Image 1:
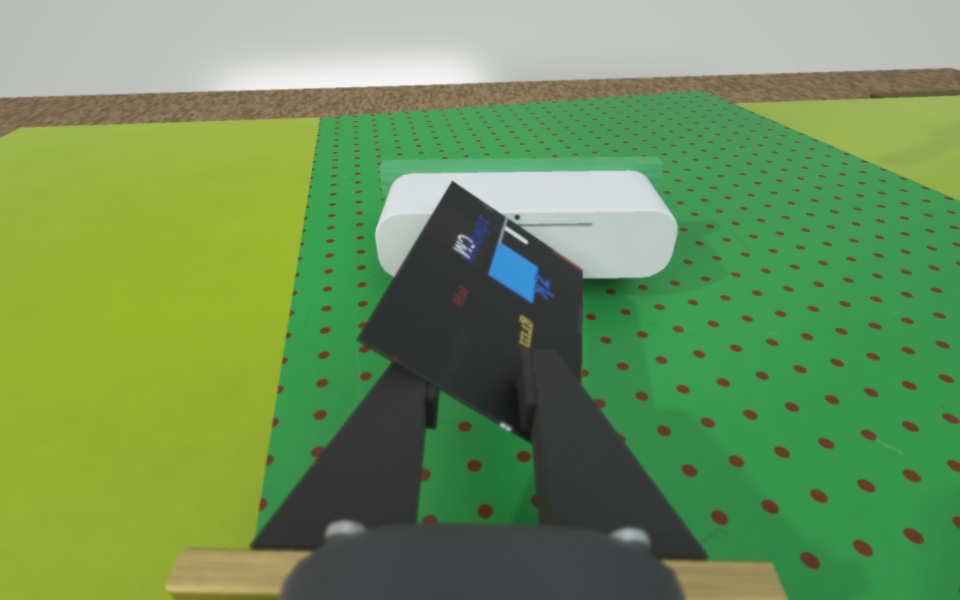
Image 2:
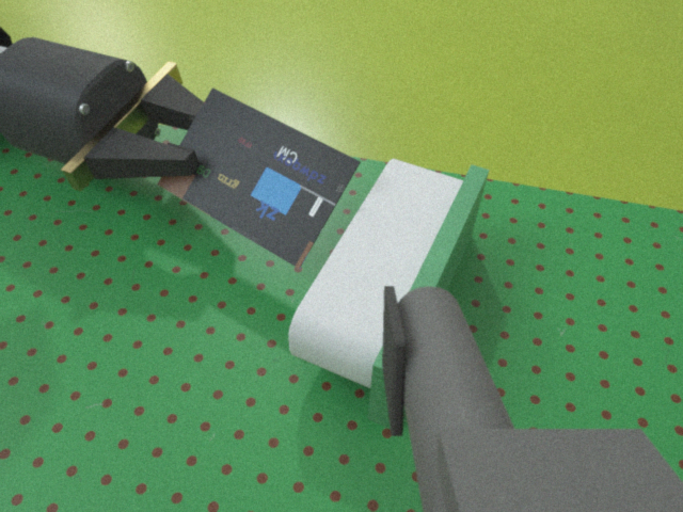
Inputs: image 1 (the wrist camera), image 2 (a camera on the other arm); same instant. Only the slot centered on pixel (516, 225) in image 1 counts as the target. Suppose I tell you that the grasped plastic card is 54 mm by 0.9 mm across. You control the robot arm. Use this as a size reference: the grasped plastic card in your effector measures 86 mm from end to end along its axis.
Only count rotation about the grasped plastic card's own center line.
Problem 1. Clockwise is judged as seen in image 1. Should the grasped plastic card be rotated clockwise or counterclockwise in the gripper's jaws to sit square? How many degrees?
counterclockwise, 30°
